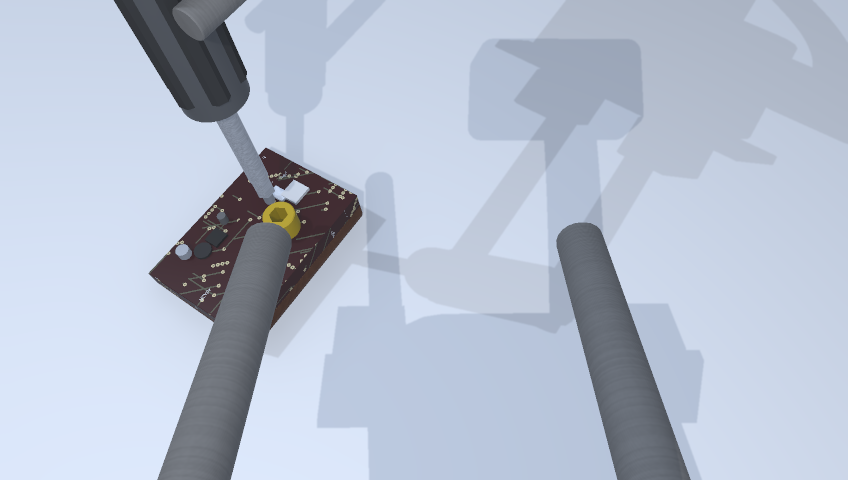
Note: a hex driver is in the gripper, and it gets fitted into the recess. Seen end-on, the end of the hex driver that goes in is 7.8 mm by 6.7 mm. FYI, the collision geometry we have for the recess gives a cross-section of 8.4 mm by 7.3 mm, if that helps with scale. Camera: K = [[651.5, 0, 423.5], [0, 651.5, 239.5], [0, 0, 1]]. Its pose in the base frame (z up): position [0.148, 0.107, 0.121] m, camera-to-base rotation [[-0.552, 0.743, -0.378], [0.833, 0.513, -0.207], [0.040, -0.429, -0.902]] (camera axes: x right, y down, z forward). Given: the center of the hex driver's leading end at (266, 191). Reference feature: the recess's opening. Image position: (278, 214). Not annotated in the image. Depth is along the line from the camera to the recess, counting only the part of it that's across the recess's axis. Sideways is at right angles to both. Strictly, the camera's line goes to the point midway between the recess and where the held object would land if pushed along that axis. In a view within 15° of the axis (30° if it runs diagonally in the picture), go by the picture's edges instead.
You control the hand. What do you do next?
It's lined up and straight, so slide it straight in.

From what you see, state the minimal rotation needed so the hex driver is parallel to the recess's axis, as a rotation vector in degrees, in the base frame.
[0, 0, 0]

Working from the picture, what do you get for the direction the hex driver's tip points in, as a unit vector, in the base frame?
[0.00, 0.16, -0.99]
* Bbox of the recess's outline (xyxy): [269, 207, 287, 222]
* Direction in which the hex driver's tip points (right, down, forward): [0.09, 0.50, 0.86]
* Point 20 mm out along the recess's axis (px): (264, 188)
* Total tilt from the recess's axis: 0 deg
